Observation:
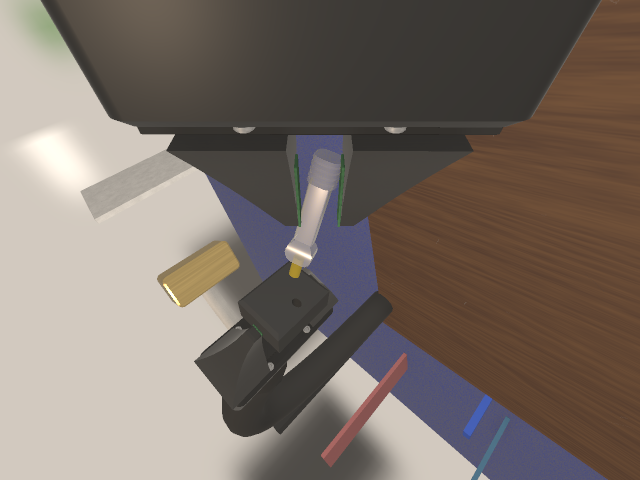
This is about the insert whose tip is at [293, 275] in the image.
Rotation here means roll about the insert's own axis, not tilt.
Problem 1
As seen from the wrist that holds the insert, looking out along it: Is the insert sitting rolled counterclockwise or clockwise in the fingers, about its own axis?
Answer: Clockwise
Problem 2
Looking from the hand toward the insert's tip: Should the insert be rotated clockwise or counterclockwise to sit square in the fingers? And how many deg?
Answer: 20 degrees counterclockwise
